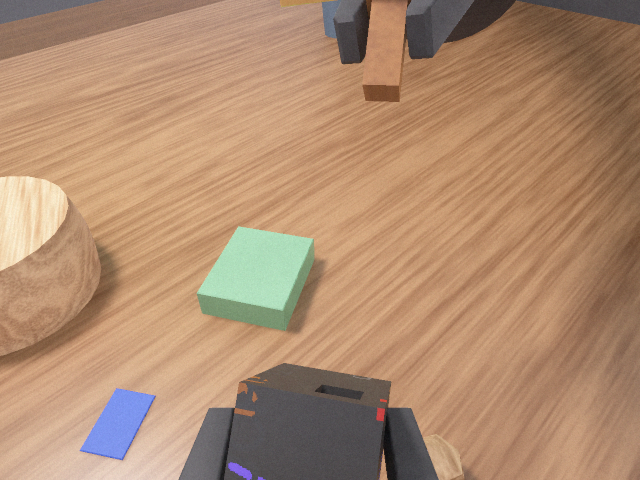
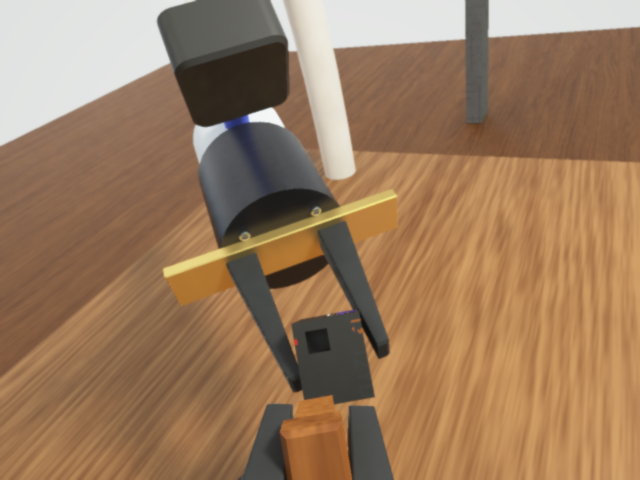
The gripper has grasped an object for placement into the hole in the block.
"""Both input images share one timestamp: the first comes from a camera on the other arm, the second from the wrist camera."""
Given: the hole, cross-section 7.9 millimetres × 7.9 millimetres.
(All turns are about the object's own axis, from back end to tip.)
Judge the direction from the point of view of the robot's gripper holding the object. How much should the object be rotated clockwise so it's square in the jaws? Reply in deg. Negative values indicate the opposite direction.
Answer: 11
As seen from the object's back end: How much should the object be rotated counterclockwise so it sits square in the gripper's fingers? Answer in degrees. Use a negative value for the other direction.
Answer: -11
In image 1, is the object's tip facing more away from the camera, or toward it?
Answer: Toward
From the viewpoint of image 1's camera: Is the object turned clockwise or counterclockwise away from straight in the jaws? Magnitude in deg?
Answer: Clockwise, 11 deg
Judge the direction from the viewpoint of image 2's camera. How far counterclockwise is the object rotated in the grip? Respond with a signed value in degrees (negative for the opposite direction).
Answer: 11
